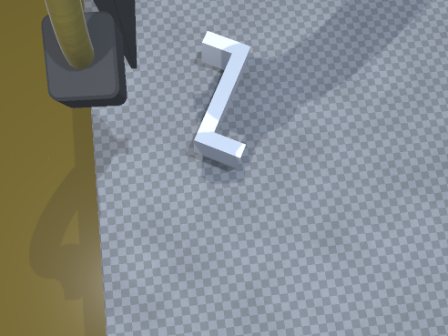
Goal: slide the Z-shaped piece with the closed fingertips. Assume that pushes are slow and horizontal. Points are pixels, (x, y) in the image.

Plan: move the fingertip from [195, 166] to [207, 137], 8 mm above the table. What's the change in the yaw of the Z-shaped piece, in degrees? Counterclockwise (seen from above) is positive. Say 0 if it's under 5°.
0

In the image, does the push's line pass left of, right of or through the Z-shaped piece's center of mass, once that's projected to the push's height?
Through it

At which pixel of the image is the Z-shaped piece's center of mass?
[222, 100]

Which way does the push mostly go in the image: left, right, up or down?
up
